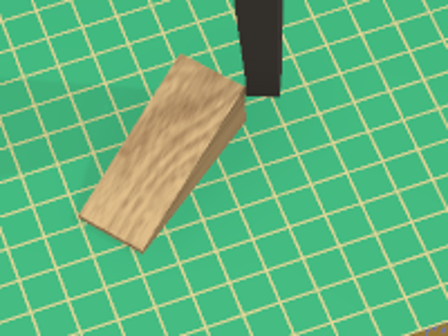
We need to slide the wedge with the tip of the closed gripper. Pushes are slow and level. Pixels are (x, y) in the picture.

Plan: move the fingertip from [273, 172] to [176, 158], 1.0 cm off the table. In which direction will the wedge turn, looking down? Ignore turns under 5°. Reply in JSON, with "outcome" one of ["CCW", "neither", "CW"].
{"outcome": "CW"}
